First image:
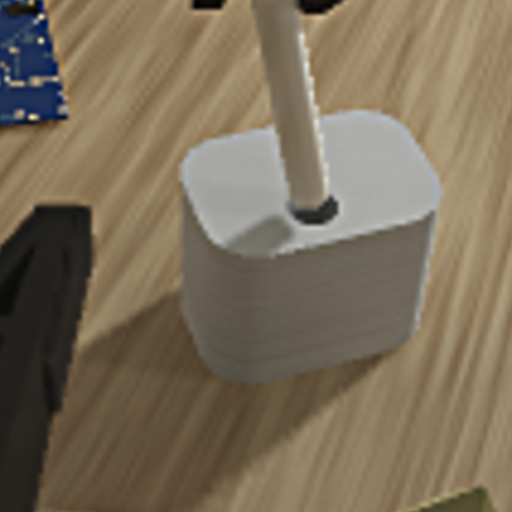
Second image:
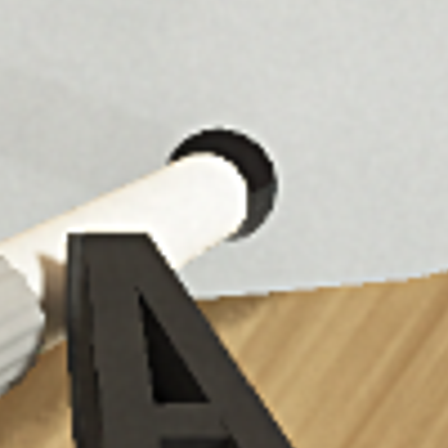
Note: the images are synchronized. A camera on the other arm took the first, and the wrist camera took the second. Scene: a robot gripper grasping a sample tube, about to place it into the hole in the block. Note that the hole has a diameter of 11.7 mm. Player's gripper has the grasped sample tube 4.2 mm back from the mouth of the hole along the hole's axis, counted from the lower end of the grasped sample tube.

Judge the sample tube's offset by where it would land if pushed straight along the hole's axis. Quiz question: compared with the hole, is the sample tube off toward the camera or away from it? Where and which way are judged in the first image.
Toward it

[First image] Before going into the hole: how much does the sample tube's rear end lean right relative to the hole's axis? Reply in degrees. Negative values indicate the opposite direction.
-10.4

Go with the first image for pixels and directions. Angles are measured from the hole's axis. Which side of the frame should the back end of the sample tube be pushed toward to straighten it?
Right

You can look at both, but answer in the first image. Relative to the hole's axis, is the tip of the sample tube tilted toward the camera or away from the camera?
away
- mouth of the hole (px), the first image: (312, 206)
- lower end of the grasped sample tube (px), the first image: (309, 195)
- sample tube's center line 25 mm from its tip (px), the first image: (294, 115)
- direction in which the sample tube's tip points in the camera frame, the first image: [0.12, 0.81, 0.57]
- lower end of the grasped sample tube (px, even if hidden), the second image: (205, 197)
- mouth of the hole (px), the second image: (219, 186)
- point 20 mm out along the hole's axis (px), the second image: (203, 218)
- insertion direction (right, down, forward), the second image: [0.19, 0.05, 0.98]
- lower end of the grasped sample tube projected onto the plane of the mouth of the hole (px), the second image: (208, 191)
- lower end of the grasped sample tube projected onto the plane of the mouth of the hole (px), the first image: (308, 208)
